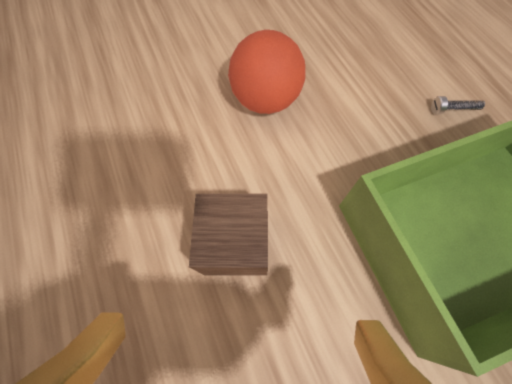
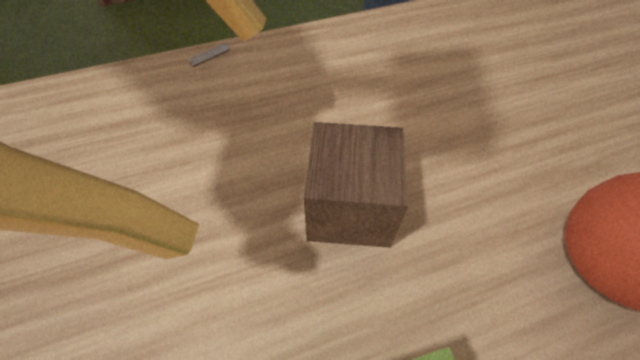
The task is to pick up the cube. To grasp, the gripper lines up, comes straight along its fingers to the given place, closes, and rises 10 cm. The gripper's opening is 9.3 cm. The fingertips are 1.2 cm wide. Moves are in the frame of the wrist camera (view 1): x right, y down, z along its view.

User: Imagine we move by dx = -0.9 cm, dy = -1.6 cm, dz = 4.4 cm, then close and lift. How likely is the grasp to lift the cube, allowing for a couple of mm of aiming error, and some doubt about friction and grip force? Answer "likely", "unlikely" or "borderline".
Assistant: borderline

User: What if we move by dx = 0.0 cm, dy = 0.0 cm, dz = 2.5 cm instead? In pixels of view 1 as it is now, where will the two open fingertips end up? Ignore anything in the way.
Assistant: (147, 302) and (337, 307)

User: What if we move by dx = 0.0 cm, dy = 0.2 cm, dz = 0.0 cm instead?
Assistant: (124, 331) and (354, 338)

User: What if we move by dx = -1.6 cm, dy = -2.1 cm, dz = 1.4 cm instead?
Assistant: (104, 265) and (308, 270)
